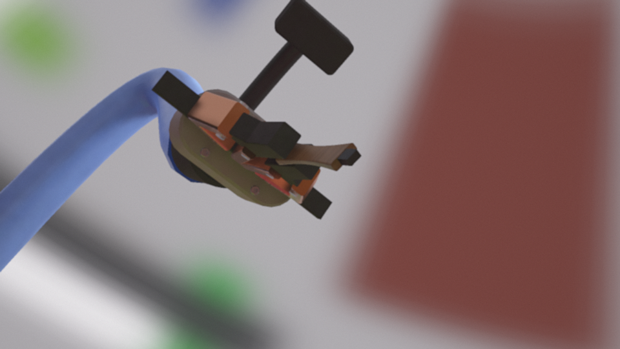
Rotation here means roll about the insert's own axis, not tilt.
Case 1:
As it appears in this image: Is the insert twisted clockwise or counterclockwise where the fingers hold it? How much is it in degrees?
11 degrees clockwise

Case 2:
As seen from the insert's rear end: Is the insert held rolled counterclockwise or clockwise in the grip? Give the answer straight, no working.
counterclockwise
